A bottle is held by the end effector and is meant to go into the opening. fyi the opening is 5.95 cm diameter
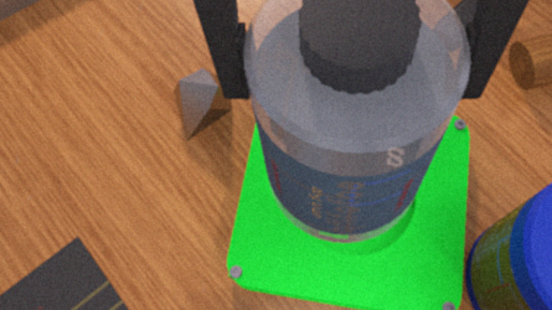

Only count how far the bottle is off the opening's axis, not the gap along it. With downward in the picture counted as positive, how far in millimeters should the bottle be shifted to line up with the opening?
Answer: -5.7 mm
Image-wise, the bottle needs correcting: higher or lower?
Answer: Higher
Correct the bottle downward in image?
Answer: No
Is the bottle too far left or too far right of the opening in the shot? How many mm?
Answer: Left, 9.0 mm
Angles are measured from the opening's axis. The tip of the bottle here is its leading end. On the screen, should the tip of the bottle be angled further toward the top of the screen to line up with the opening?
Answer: Yes
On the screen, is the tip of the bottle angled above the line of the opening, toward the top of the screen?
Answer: No
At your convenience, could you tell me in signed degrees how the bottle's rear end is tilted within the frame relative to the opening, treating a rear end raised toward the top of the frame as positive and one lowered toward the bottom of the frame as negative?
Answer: +3.8°
